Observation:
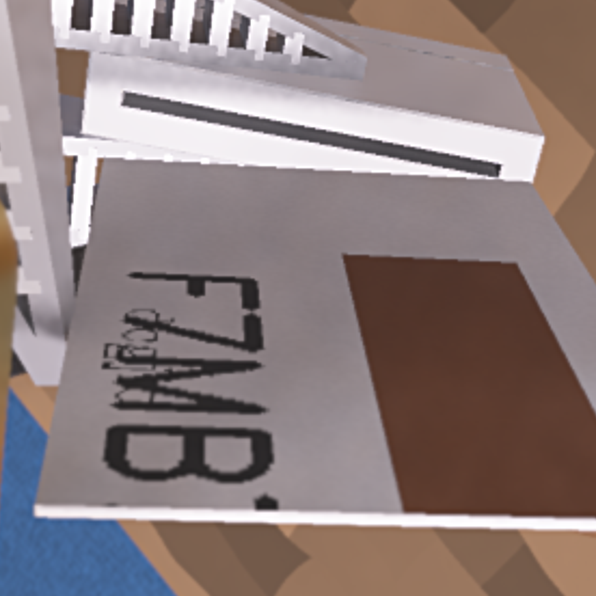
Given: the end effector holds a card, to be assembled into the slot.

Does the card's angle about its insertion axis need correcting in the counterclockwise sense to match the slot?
No.

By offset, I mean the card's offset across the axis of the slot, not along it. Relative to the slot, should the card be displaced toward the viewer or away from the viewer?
Away from the viewer

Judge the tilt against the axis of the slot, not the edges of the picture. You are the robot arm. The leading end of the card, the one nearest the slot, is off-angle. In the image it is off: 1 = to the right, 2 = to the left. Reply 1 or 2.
2

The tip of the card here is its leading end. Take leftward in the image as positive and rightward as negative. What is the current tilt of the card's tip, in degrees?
3°

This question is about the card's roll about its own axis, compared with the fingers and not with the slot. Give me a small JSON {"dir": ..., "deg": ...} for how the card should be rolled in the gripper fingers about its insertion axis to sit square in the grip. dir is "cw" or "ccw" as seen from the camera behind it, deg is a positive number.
{"dir": "ccw", "deg": 5}

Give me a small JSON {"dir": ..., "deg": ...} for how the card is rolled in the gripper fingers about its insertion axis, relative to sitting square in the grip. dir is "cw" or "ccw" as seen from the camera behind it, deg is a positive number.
{"dir": "cw", "deg": 5}

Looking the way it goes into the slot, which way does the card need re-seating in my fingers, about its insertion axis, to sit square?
Counterclockwise

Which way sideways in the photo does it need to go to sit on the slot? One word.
left

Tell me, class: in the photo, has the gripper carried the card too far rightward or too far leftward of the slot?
It has carried it too far rightward.
